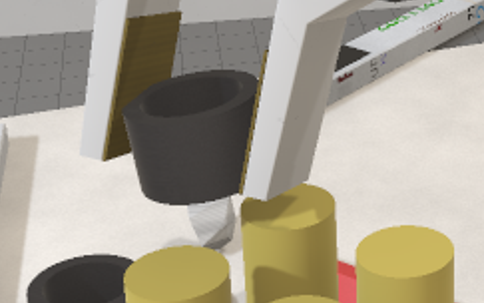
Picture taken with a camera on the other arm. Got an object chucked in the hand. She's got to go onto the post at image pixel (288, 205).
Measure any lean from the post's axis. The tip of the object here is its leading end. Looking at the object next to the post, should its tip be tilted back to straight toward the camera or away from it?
Its tip should be tilted back away from the camera.

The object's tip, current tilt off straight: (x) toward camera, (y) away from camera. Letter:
x

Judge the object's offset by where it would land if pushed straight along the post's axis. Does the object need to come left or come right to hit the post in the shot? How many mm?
Right, 15.7 mm

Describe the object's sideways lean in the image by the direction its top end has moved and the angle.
Left, 8°

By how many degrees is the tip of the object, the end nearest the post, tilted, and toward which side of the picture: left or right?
8° to the right

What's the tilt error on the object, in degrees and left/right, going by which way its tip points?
8° right
